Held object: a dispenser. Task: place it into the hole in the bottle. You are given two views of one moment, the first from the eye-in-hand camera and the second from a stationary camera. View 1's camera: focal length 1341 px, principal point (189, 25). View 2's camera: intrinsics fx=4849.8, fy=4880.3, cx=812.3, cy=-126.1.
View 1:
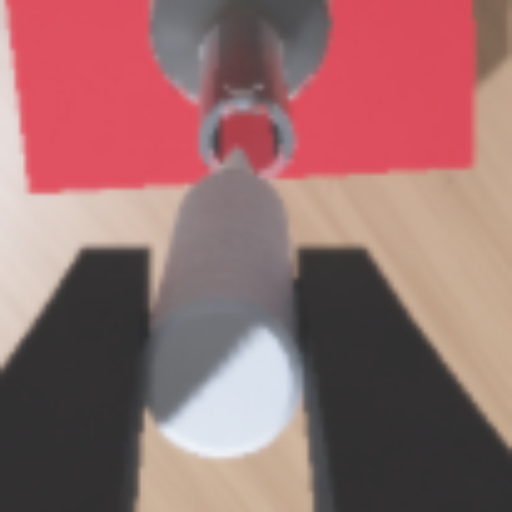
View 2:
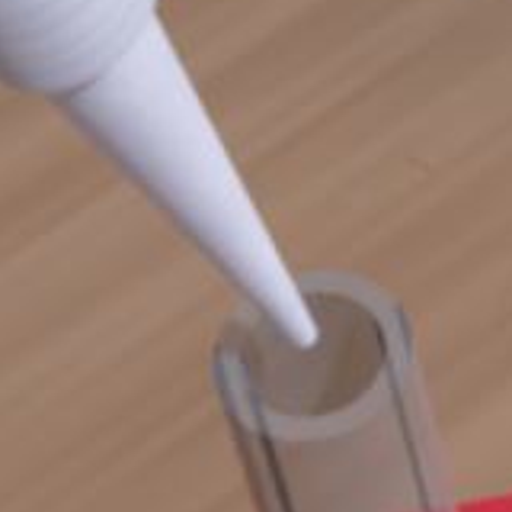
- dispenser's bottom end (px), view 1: (237, 154)
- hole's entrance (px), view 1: (246, 141)
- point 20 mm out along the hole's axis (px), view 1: (250, 195)
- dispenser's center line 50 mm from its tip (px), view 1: (231, 236)
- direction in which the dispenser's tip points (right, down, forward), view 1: [0.05, -0.09, 0.99]
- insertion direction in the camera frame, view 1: [0.02, -0.29, 0.96]
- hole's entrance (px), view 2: (312, 354)
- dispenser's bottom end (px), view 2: (304, 336)
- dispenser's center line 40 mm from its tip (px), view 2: (87, 39)
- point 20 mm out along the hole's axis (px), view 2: (266, 197)
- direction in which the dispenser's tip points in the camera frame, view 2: [0.27, 0.56, 0.78]
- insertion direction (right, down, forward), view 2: [0.08, 0.62, 0.78]
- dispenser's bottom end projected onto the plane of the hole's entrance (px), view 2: (314, 371)
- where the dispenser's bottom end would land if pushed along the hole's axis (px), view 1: (236, 142)
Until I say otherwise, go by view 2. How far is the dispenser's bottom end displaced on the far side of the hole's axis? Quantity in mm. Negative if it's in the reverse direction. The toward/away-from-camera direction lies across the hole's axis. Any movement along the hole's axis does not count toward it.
-1.5
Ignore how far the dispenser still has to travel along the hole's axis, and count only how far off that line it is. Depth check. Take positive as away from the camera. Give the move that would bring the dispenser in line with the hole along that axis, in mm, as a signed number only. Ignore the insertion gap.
+1.5
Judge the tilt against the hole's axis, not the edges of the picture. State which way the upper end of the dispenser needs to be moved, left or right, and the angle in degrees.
Right, 12 degrees
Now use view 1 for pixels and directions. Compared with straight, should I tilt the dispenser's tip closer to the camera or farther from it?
Closer to the camera.
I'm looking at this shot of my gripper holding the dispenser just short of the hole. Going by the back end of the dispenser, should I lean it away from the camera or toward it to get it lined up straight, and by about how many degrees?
Away from the camera, 12°
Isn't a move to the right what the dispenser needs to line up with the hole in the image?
Yes
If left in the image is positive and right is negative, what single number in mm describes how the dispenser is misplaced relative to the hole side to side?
+1.5 mm
